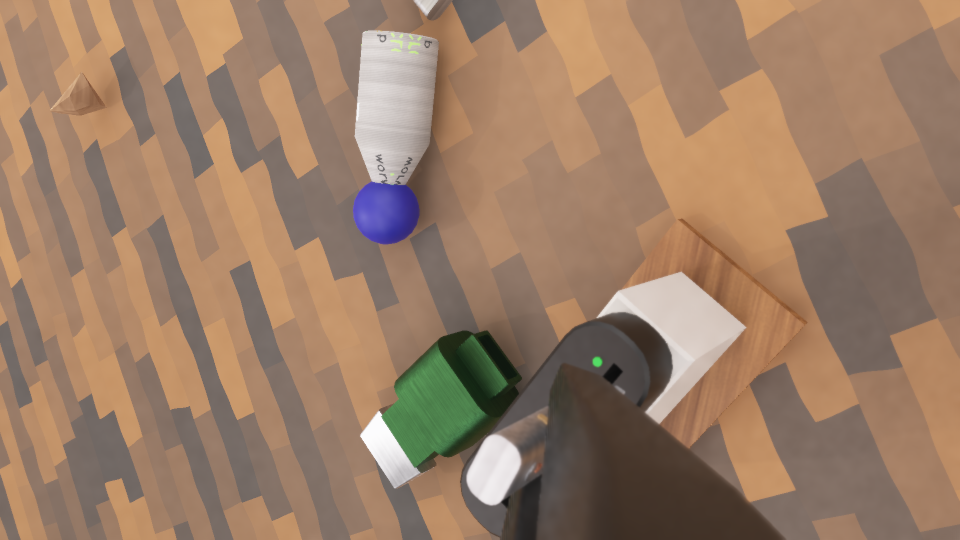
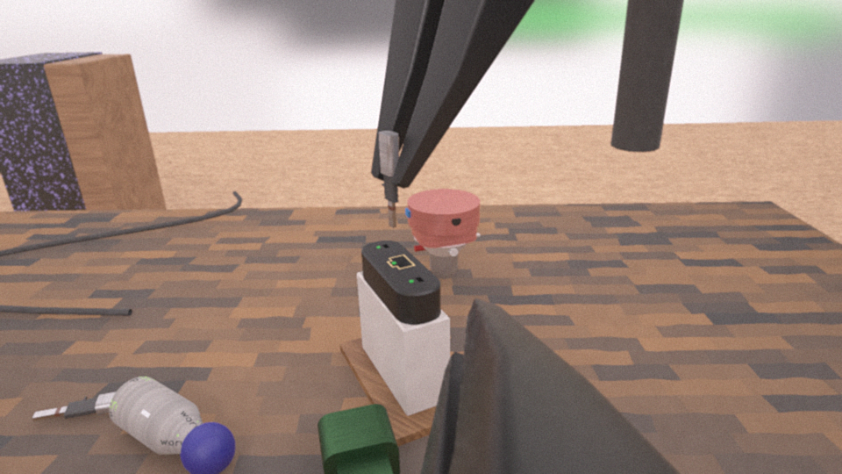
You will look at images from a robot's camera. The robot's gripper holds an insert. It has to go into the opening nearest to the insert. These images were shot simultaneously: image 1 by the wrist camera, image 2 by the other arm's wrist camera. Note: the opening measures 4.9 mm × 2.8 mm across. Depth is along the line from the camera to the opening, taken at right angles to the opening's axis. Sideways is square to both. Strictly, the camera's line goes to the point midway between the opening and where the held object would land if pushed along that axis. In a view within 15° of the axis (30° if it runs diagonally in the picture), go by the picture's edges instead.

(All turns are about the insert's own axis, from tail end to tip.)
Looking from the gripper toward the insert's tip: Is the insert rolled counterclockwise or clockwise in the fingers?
clockwise

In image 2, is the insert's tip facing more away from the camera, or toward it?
away

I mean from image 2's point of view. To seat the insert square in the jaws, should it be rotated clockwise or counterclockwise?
counterclockwise
